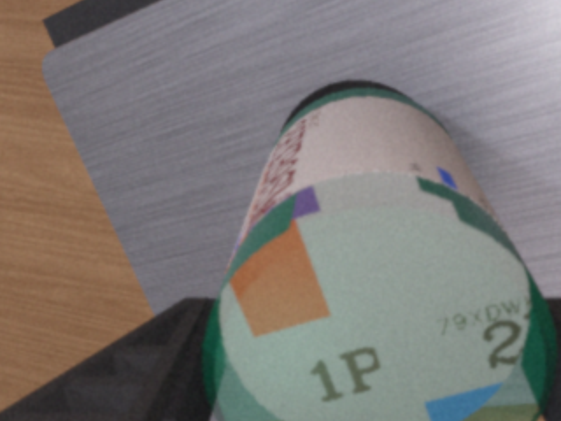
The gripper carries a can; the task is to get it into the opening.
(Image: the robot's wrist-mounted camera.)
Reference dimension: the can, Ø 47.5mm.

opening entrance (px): [360, 181]
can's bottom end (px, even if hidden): [363, 191]
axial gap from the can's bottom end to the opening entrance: 9.4 mm
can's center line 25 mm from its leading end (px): [366, 228]
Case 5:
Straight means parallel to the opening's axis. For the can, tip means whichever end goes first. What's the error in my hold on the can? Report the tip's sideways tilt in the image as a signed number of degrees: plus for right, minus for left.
-20.8°
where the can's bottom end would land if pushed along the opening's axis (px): [375, 180]
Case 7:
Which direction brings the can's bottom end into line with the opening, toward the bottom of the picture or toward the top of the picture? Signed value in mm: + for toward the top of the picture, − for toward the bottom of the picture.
-0.7
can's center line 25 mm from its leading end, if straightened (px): [324, 225]
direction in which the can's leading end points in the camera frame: [0.00, -0.51, 0.86]
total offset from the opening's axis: 4.2 mm
